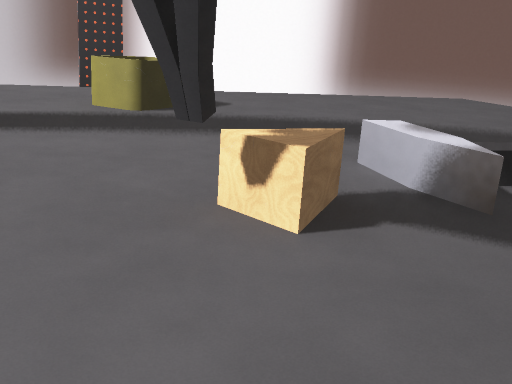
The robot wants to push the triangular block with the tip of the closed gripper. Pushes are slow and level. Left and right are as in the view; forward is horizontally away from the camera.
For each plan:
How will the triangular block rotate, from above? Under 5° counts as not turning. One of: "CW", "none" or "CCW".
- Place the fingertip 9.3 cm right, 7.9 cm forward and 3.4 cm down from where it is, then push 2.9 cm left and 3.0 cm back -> none
